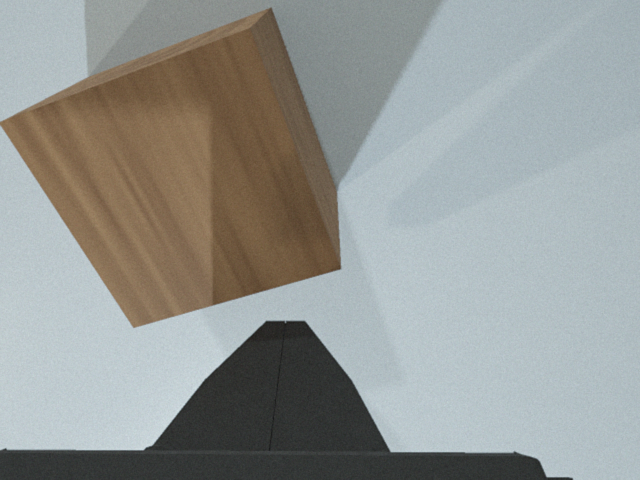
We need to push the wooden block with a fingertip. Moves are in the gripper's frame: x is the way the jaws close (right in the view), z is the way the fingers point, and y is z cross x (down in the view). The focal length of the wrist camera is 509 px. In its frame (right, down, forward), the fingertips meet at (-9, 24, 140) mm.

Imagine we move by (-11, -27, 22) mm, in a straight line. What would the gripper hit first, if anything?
The wooden block

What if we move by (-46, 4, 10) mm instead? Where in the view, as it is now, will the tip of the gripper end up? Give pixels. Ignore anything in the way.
(132, 316)
